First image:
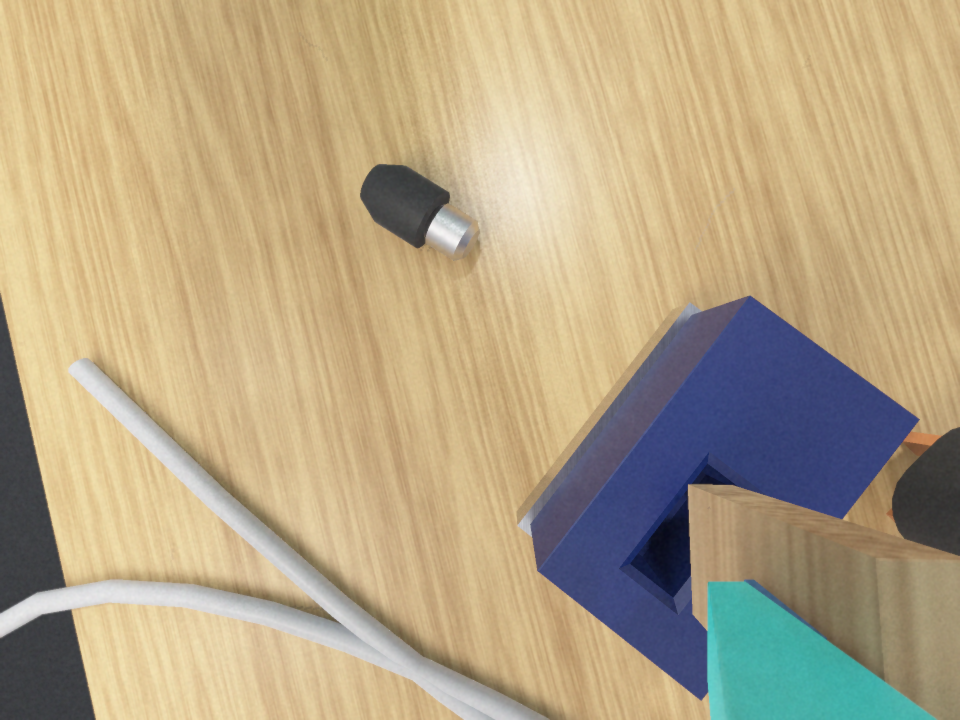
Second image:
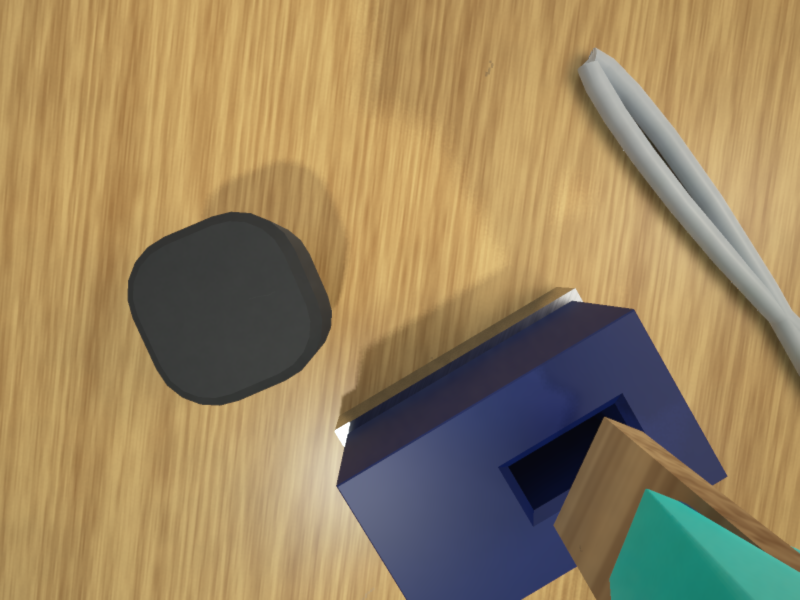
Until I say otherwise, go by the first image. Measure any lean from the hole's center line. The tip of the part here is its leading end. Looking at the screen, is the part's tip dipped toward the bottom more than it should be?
Yes
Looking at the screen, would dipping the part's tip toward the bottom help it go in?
No
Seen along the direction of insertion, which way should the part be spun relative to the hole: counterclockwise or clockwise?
It should be spun clockwise.
